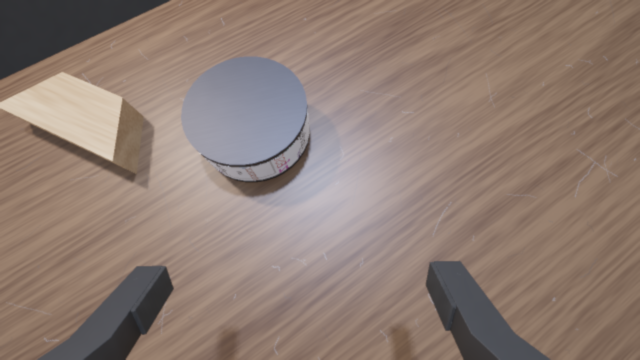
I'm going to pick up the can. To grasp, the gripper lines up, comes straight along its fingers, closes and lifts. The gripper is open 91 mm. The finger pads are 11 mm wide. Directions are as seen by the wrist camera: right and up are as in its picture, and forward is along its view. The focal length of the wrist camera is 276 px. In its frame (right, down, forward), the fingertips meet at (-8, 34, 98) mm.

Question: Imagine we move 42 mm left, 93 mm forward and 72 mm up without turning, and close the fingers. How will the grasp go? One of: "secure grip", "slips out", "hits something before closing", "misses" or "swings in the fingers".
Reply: secure grip

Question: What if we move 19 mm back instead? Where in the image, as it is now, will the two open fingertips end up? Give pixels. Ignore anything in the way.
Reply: (135, 300) and (452, 296)

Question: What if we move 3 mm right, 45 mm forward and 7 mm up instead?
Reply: (223, 232) and (398, 229)
